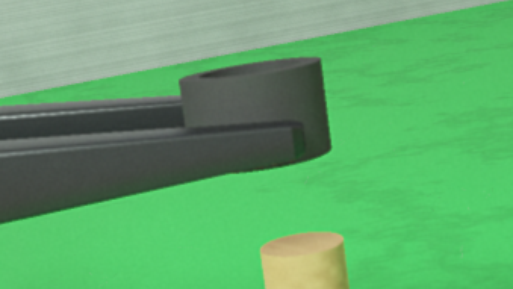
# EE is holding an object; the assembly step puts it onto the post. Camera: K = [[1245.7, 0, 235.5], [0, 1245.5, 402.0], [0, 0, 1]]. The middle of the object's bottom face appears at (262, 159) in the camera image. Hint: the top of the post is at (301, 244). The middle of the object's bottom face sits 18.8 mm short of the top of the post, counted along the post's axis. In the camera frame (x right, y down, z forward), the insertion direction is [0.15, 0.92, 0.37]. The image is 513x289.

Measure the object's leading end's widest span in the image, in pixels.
141

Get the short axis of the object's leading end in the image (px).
22

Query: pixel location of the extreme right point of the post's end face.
(343, 237)

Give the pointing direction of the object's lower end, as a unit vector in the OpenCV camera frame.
[0.15, 0.93, 0.34]

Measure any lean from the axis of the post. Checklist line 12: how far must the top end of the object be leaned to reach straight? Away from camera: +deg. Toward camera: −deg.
-2.3°

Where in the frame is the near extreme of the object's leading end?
(263, 171)

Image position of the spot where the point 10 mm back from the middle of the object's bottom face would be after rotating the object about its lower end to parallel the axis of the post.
(254, 109)

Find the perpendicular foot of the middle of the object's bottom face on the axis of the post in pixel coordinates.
(289, 153)

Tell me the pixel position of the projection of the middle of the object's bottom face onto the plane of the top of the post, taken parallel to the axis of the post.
(275, 249)
